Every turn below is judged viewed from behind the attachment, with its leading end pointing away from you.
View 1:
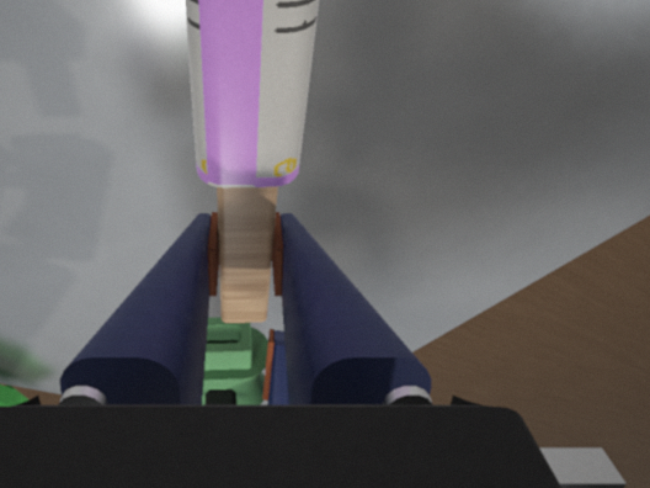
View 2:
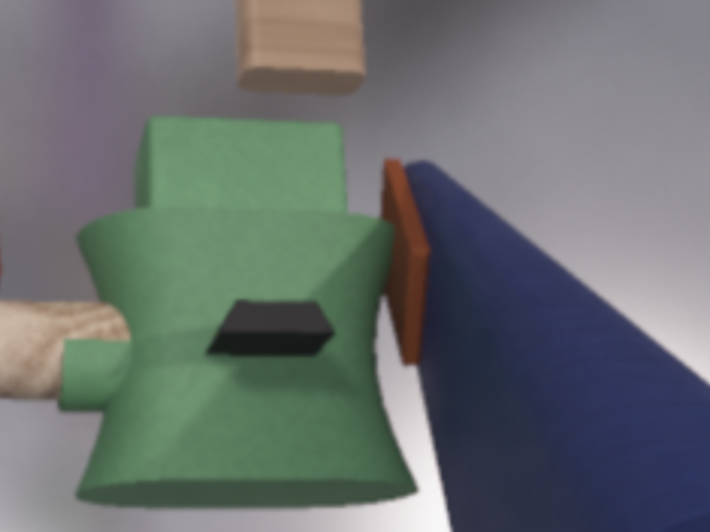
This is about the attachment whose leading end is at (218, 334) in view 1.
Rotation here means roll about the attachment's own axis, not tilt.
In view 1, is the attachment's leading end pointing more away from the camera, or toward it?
Toward

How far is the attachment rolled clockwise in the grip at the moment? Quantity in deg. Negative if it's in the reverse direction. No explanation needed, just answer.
+9

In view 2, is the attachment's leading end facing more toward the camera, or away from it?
Away
